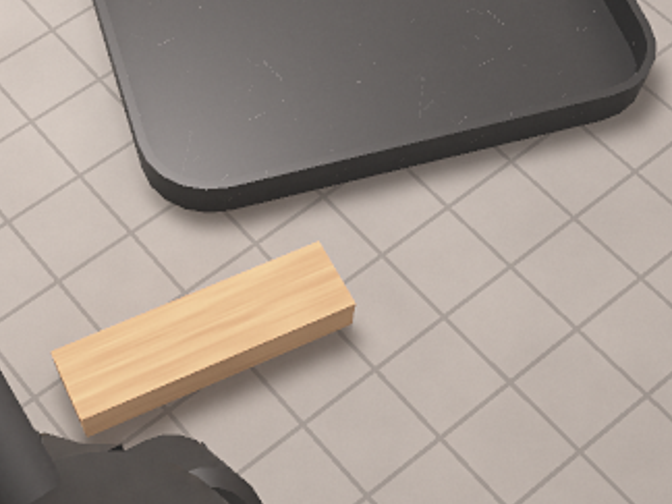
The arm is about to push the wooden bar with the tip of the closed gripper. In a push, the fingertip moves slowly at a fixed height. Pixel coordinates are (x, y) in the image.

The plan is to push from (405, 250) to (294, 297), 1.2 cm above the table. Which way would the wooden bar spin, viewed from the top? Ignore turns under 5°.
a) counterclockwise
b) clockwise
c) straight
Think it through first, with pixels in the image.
In the image, it goes mostly left.
The center of mass is at (205, 337).
The push's line passes through the center of mass.
Pushing left, through the center of mass, slides it with almost no turn.
Answer: c
